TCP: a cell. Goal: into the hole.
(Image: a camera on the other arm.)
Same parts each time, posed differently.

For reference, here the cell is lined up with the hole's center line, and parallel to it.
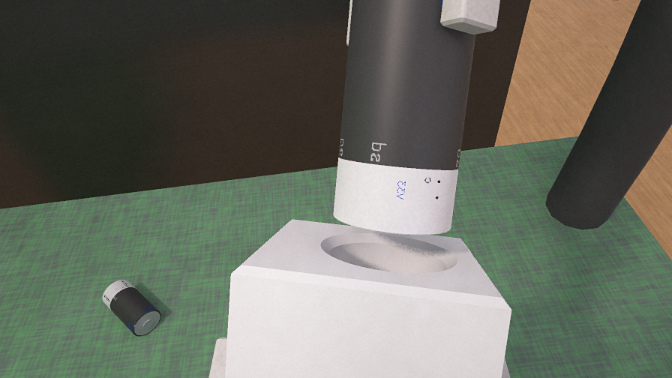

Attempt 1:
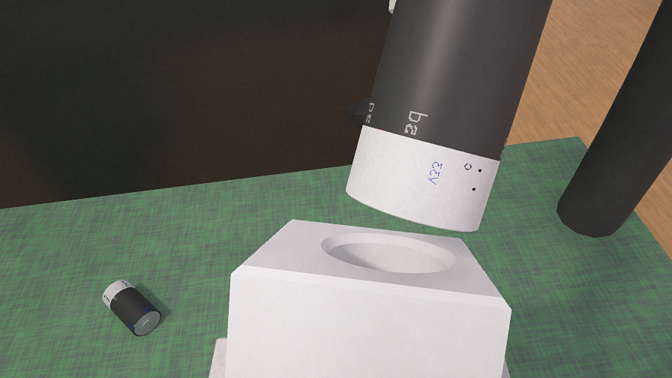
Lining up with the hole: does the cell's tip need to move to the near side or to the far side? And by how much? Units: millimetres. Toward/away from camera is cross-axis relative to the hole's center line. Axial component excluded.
12 mm to the far side
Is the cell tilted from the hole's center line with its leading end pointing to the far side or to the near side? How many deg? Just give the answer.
0°
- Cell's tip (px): (410, 208)

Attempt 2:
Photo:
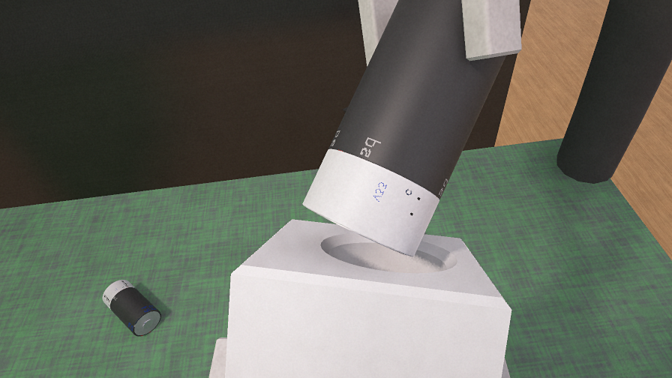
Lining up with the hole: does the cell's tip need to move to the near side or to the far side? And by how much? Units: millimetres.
5 mm to the far side
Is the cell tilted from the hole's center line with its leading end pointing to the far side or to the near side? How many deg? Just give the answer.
12° to the near side
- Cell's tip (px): (356, 231)

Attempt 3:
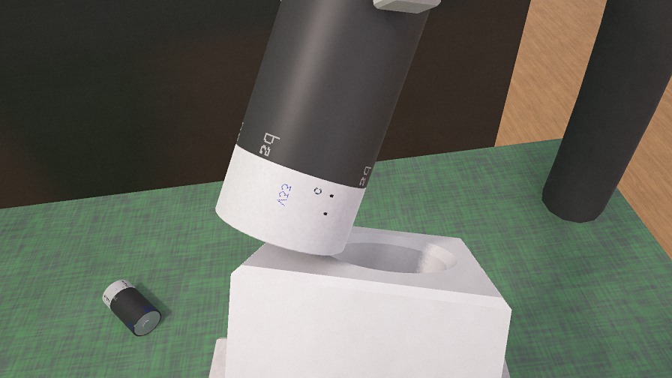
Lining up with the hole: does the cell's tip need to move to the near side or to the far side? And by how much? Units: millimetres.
13 mm to the far side
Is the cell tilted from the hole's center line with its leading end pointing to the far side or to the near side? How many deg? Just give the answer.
1° to the near side
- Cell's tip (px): (280, 228)

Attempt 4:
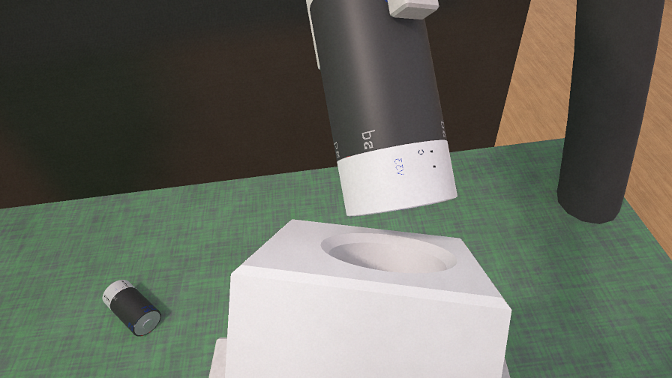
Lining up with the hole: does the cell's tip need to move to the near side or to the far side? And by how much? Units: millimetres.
6 mm to the near side
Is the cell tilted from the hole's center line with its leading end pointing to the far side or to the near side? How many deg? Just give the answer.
6° to the near side
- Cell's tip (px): (401, 207)

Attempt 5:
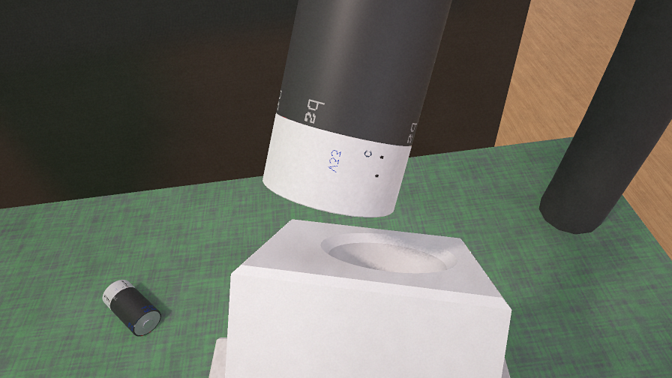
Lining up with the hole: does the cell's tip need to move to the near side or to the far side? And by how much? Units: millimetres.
12 mm to the far side
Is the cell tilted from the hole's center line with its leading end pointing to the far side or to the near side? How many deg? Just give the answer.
5° to the far side
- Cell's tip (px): (328, 194)

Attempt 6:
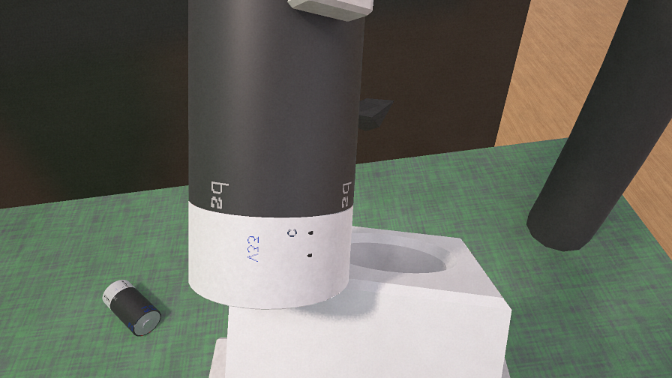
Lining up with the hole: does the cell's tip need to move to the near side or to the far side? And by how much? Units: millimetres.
26 mm to the far side
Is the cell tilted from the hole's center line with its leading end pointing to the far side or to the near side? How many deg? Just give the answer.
1° to the far side
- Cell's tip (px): (270, 276)

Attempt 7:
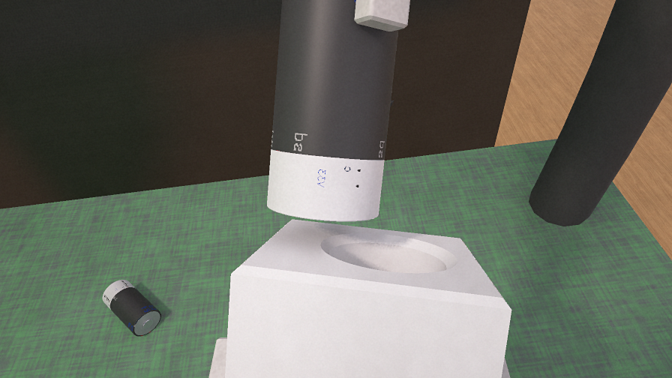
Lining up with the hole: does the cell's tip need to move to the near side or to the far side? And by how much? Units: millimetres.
4 mm to the near side
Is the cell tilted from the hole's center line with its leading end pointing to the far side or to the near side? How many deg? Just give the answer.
1° to the near side
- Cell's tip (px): (322, 210)
